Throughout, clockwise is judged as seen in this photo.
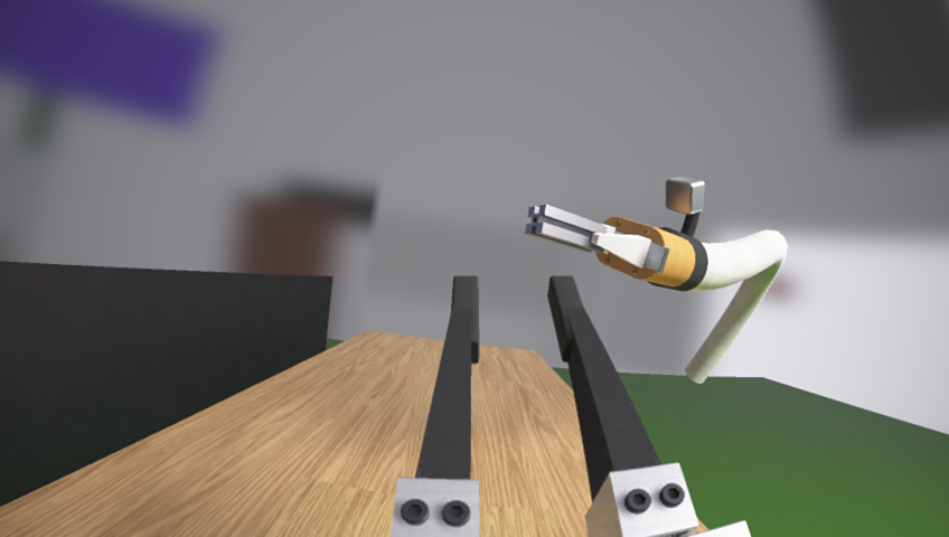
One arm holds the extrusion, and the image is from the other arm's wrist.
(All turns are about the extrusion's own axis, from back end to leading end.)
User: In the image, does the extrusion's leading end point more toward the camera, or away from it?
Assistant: toward
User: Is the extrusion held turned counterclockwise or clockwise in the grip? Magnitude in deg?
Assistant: counterclockwise, 15°
